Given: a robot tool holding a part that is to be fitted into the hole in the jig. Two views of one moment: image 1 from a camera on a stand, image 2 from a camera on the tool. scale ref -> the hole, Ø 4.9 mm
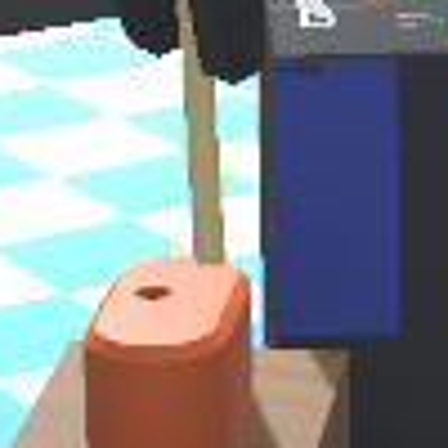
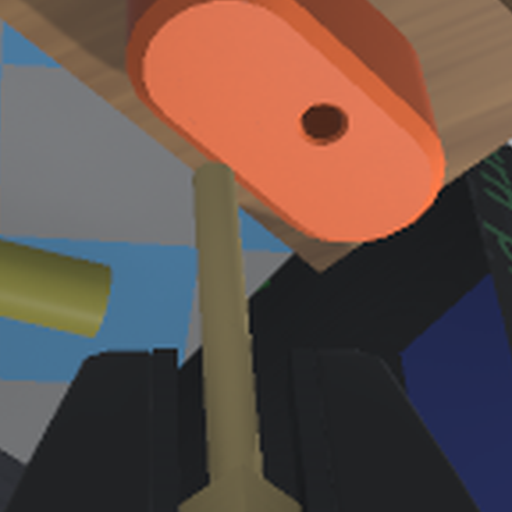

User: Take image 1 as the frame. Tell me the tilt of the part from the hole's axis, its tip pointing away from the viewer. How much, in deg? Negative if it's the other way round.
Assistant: 1

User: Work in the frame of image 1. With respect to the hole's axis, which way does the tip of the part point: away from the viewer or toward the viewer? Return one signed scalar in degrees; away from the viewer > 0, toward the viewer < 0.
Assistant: 1

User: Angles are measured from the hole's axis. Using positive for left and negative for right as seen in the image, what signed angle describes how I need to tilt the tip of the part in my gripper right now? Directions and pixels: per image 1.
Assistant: 2°

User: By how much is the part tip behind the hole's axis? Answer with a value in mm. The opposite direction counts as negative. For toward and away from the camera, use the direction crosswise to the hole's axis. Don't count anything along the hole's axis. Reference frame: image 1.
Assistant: -9.3

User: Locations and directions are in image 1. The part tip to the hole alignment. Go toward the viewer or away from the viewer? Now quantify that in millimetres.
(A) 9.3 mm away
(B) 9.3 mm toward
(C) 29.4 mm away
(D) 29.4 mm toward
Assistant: A

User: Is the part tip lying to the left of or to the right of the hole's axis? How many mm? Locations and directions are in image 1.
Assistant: 8.6 mm right
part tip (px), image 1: [210, 261]
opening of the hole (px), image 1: [153, 292]
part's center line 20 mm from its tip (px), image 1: [201, 132]
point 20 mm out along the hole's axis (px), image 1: [149, 165]
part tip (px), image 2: [213, 179]
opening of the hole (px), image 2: [322, 124]
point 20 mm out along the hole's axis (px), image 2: [340, 238]
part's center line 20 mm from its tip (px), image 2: [222, 296]
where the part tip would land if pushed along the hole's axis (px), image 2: [210, 136]
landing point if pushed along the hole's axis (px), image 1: [211, 312]

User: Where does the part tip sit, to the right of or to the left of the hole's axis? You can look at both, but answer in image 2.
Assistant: left
